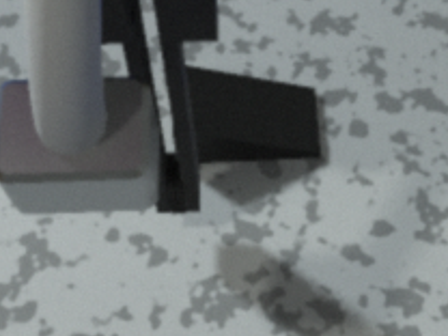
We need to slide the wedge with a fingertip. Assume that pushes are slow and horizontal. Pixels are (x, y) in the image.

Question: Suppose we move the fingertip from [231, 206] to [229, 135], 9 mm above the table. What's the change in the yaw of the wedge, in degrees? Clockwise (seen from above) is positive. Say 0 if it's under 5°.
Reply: 0
